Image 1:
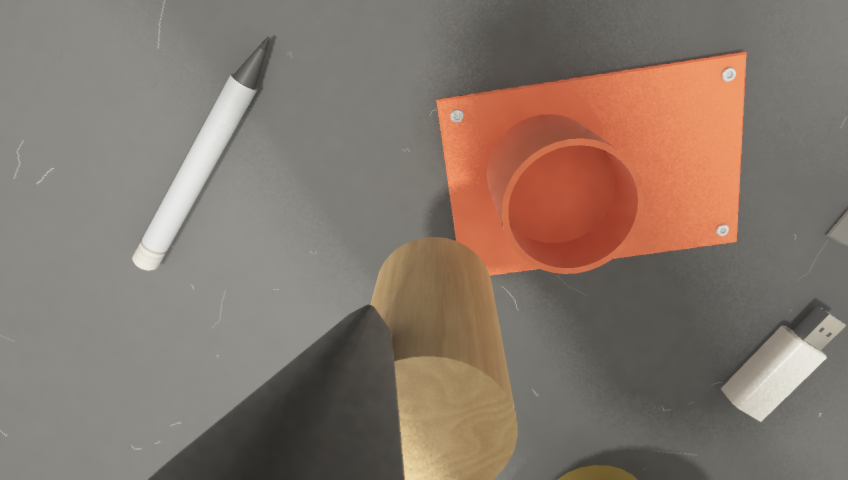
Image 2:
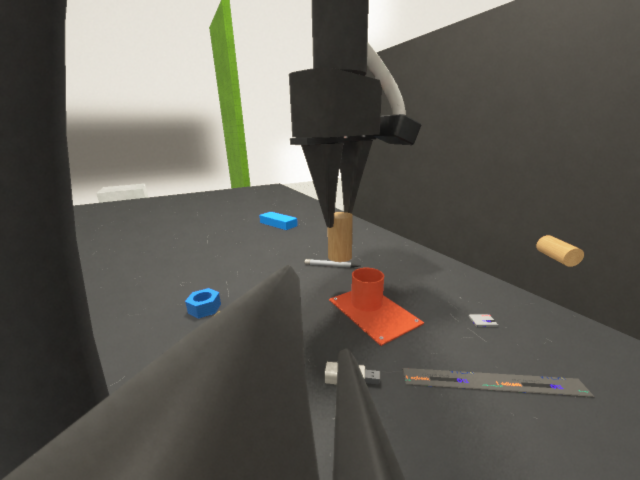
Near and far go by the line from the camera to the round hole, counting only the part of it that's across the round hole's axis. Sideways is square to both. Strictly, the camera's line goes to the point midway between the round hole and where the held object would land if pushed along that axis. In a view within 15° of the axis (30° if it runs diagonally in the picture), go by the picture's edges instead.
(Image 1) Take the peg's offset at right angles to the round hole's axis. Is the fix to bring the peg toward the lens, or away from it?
Toward the lens, 4.7 mm.

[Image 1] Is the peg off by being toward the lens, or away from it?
Away from the lens, 4.7 mm.

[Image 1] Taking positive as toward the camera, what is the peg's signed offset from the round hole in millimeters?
-4.7 mm

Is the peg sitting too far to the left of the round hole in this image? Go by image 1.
Yes
